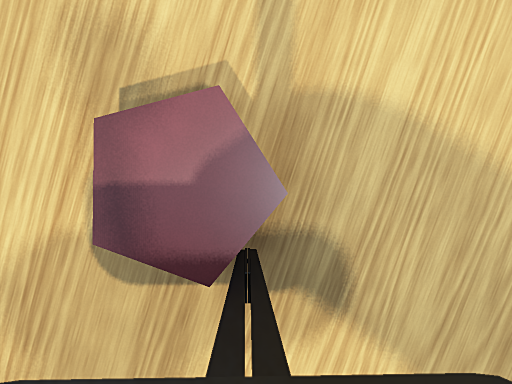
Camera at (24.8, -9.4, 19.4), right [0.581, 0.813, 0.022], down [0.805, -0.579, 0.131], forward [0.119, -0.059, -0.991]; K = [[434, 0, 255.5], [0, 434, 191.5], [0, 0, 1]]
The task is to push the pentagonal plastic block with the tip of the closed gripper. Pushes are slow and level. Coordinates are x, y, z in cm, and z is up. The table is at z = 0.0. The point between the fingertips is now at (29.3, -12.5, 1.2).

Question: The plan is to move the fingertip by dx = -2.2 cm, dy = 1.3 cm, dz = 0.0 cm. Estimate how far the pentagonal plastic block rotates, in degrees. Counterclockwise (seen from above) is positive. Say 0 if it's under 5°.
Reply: 20

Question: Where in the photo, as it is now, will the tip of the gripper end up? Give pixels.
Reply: (242, 203)

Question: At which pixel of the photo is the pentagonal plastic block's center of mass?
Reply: (186, 182)
